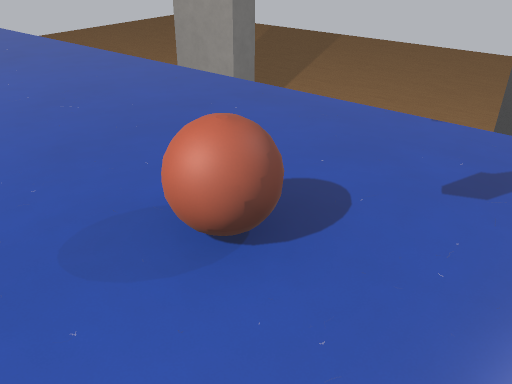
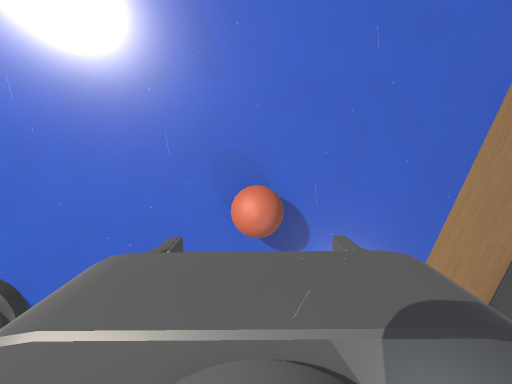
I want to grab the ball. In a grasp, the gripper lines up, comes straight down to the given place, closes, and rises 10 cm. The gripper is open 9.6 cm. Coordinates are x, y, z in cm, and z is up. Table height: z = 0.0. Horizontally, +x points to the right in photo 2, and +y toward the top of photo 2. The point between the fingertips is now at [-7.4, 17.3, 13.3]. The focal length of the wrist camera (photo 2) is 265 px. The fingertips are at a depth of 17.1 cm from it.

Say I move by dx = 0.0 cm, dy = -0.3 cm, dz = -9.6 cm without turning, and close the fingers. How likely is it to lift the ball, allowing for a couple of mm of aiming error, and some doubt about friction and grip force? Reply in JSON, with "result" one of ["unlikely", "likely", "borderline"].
{"result": "borderline"}

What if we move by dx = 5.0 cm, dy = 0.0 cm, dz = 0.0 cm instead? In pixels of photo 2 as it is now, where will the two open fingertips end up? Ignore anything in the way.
[261, 251] and [410, 250]

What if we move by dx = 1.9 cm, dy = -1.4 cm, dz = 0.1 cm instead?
[213, 273] and [361, 272]
